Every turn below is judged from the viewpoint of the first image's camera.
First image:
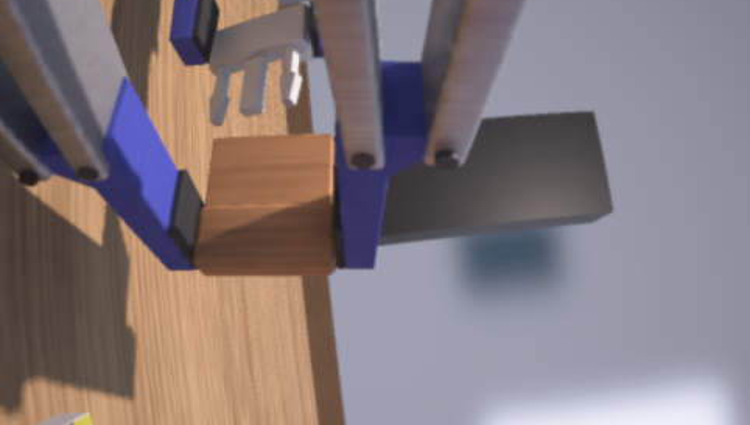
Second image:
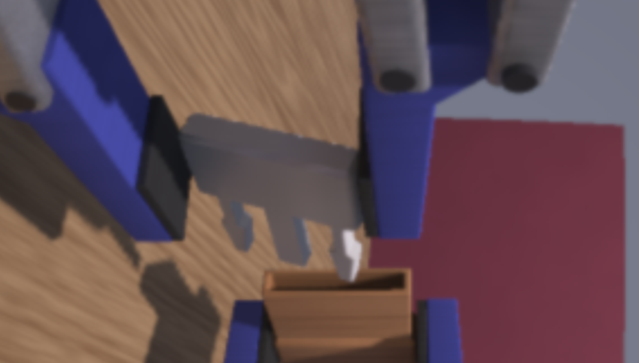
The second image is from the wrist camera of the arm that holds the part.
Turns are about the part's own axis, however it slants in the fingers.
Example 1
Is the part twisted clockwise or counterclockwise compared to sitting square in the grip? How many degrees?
counterclockwise, 18.4°
